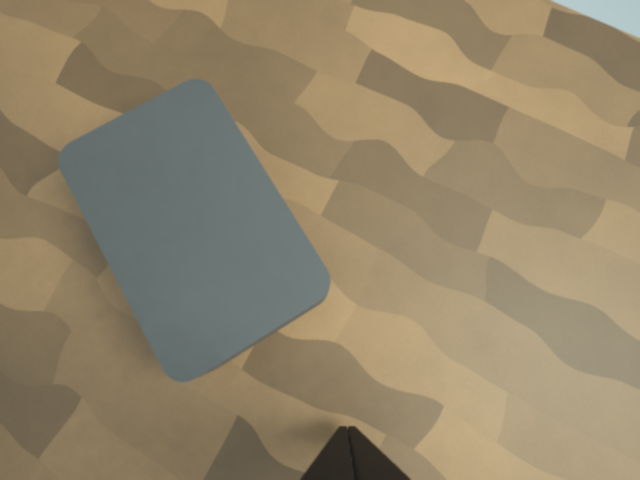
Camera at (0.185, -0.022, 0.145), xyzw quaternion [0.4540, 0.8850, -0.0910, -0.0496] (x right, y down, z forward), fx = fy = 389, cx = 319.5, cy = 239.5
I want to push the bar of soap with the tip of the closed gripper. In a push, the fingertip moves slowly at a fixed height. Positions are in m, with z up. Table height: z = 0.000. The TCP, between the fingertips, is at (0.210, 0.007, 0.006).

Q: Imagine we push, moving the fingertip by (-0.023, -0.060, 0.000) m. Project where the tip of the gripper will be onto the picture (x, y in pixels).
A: (246, 275)

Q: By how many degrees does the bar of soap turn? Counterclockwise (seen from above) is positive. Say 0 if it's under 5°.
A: 0

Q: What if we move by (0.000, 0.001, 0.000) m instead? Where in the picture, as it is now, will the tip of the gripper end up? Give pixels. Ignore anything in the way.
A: (349, 441)

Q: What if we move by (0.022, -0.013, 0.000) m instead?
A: (276, 473)

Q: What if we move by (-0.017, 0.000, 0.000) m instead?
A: (376, 395)
